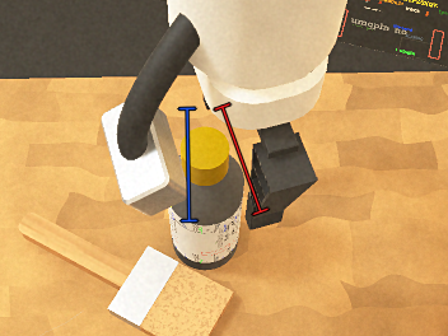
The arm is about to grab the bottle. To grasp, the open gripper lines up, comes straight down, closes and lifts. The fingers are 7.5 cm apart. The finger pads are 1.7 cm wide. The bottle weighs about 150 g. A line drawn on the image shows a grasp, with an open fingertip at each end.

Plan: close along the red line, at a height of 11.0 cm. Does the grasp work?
No.
